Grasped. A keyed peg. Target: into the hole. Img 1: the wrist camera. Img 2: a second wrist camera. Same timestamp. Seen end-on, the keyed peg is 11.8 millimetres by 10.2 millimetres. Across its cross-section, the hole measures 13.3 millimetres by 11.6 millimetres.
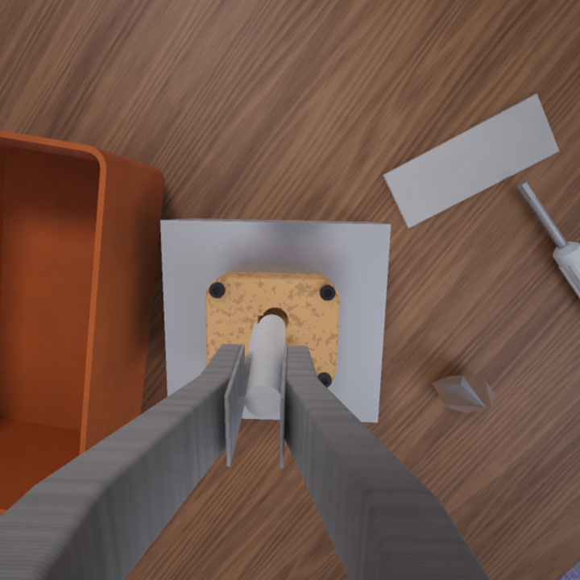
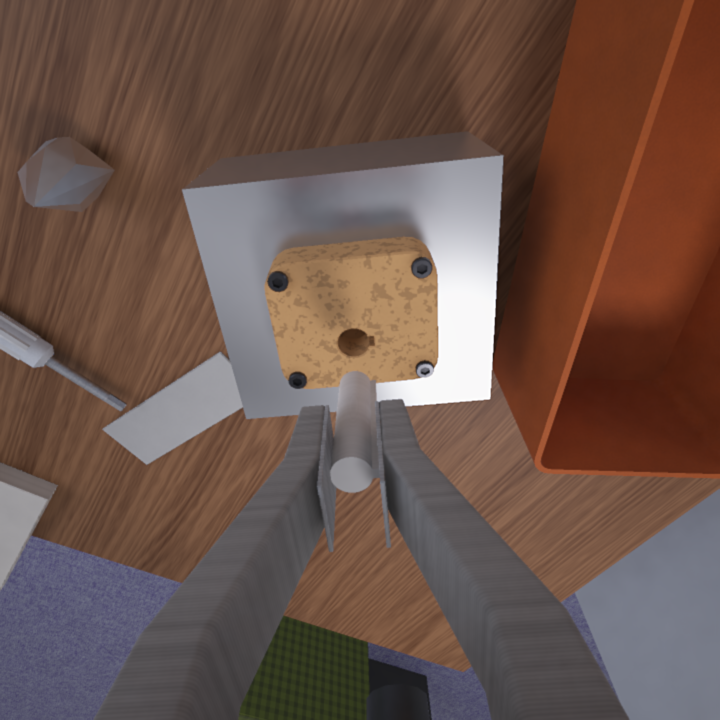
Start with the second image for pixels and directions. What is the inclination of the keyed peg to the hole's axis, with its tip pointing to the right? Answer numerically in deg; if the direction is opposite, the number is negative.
+1

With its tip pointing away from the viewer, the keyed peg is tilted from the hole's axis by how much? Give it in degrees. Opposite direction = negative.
+9

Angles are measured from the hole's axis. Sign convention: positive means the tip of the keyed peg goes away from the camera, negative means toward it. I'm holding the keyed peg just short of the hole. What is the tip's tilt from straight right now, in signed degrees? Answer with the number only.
9

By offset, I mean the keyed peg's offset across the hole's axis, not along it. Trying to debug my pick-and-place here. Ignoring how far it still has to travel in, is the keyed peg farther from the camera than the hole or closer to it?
Farther

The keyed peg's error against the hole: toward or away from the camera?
Away

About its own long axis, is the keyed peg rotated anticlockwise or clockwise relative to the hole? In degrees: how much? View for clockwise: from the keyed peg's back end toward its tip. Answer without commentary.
0 degrees
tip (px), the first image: (271, 326)
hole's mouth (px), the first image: (274, 320)
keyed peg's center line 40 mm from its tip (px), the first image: (264, 386)
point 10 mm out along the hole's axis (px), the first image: (273, 327)
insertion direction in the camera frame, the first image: [0.02, -0.18, 0.98]
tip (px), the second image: (355, 385)
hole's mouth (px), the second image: (353, 343)
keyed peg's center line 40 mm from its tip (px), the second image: (352, 458)
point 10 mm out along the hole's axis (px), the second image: (353, 358)
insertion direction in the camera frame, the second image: [-0.01, -0.53, 0.85]
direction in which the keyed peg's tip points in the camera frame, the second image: [0.02, -0.40, 0.92]
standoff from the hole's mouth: 20.9 mm
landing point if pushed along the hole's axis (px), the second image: (355, 351)
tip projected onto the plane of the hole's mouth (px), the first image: (274, 313)

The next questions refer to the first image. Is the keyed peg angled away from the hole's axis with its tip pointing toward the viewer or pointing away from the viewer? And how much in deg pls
toward, 8 degrees

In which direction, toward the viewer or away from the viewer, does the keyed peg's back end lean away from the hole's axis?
away

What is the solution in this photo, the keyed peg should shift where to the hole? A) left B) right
B

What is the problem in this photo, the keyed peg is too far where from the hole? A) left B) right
A
